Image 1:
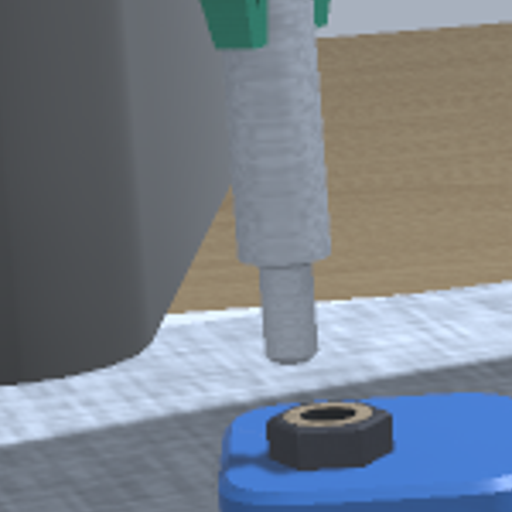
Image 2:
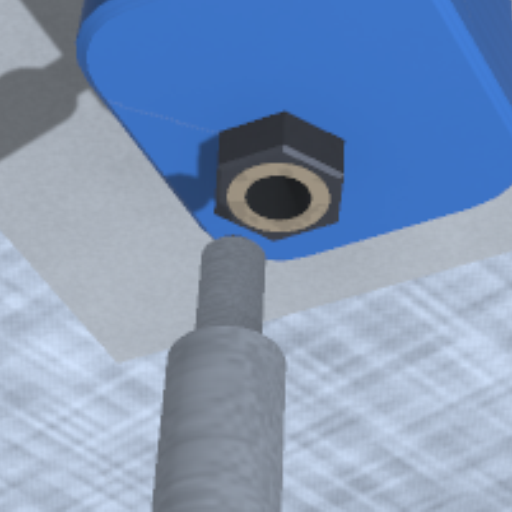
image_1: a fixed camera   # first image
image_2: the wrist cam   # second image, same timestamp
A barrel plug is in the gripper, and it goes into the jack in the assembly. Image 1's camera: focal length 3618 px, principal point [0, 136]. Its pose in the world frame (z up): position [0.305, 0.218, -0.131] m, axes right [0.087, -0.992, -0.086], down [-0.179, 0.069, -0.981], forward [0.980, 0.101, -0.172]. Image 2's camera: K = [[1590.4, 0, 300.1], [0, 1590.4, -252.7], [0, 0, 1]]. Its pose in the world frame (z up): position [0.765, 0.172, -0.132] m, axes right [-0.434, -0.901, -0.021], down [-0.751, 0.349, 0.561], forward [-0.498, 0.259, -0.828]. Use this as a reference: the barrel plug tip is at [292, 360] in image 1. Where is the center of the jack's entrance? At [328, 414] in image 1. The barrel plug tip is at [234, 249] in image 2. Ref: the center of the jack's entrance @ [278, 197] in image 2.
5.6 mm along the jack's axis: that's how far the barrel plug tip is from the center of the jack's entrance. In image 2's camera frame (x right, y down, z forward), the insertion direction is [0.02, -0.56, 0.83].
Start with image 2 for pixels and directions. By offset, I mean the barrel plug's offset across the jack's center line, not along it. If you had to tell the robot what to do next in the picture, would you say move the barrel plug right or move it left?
I'd say move it right.
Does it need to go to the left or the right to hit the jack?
right
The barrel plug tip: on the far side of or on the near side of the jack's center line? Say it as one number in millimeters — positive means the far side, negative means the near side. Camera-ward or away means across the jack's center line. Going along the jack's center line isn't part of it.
0.3
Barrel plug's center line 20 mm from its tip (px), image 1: [278, 169]
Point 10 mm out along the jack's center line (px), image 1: [321, 319]
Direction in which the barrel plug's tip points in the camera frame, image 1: [0.09, 0.98, 0.17]
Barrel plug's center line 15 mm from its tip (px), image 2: [223, 407]
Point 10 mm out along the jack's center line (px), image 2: [274, 293]
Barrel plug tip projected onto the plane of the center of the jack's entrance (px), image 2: [237, 197]
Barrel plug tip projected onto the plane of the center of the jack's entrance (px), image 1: [296, 412]
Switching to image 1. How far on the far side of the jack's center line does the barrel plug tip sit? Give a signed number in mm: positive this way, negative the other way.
1.5
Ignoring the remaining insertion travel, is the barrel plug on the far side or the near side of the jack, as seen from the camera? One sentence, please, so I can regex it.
It is on the far side.
